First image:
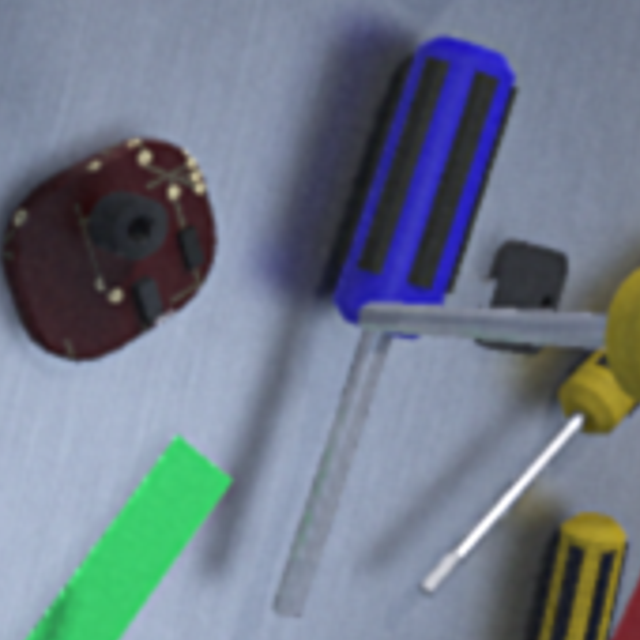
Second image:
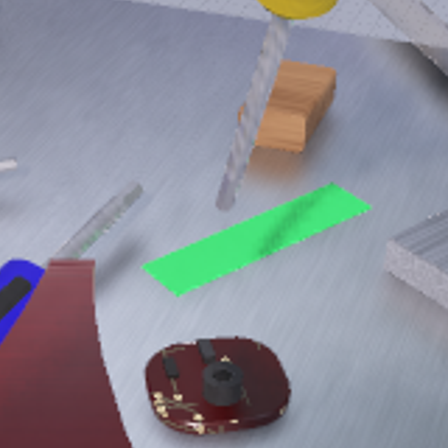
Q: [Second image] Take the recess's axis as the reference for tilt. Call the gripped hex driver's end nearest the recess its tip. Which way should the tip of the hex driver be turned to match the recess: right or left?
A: Right

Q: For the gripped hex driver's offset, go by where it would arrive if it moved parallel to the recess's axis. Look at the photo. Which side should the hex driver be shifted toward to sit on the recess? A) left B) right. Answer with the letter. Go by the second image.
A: B

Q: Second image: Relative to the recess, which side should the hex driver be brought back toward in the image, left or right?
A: Right

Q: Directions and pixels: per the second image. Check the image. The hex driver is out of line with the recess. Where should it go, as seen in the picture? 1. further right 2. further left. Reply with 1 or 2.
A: 1

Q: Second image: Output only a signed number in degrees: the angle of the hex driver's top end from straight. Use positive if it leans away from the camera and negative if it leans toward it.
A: -16

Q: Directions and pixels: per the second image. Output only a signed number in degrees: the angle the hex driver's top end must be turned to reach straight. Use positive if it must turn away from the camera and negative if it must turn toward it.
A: 16

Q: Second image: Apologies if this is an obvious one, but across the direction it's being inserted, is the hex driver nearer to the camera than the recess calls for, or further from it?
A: further

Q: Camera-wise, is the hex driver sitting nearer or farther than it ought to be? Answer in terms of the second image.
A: farther
